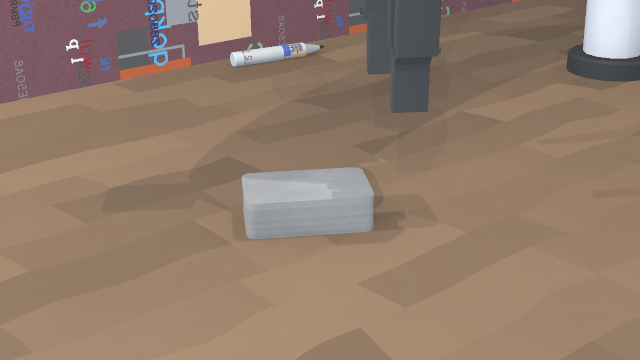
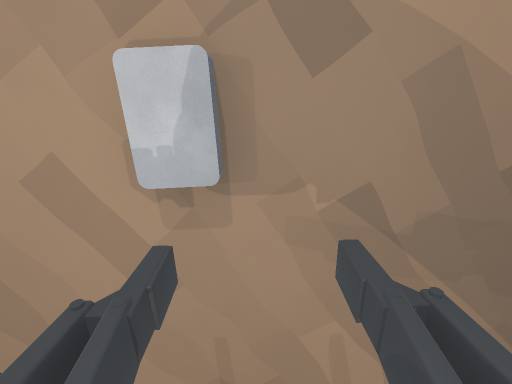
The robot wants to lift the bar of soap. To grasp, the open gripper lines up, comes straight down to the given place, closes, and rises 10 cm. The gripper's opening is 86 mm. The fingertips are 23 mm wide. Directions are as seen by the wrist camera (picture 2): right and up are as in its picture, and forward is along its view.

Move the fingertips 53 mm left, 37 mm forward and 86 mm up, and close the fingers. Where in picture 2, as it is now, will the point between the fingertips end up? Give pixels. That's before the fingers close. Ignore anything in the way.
(177, 119)

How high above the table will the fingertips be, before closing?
7 mm

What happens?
It's held firmly, and lifts cleanly.

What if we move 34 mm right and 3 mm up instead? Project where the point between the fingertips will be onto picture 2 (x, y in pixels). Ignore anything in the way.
(320, 255)

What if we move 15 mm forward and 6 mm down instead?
(256, 265)
